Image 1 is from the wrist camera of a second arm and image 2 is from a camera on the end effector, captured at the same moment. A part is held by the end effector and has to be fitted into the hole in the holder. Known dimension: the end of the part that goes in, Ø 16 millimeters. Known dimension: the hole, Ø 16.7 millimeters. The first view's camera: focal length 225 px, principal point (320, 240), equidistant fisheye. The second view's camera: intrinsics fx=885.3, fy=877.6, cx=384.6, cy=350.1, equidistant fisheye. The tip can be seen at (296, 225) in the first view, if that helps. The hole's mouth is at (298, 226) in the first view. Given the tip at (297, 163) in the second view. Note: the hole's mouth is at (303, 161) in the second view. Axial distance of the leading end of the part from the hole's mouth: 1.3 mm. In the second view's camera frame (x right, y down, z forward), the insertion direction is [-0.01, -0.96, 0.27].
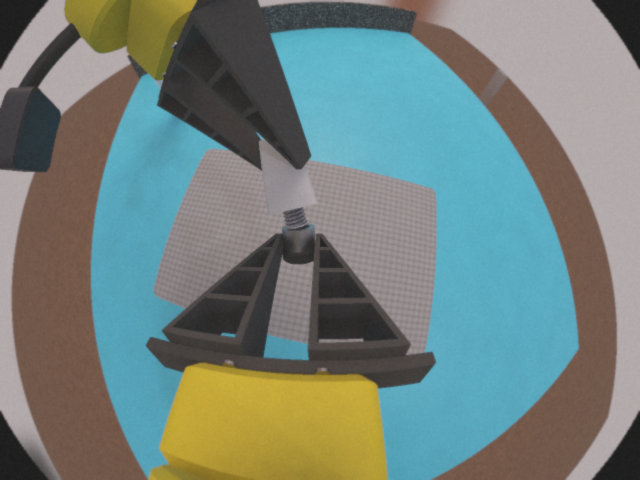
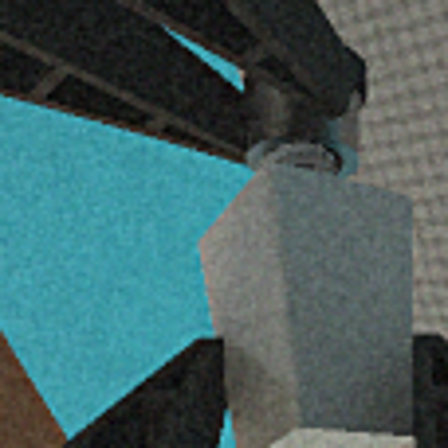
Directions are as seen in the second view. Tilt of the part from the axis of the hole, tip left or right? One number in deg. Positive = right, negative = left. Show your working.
Tip at (297, 163)
50 mm back along its center line: (319, 393)
If it were straight, that would be at (291, 404)
The difference has a component of 26.9 px right
At about 5.53 px/mm, that's 26.9 / 5.53 = 4.9 mm
Its tail end leans asin(4.9 / 50) = 6° that way, so its tip points left
So: -6

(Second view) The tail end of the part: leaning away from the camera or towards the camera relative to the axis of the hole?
towards
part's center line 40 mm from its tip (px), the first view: (283, 169)
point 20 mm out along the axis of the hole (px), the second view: (300, 251)
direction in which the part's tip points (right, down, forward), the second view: [-0.12, -0.92, 0.38]
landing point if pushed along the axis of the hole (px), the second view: (297, 158)
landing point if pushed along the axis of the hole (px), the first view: (297, 227)
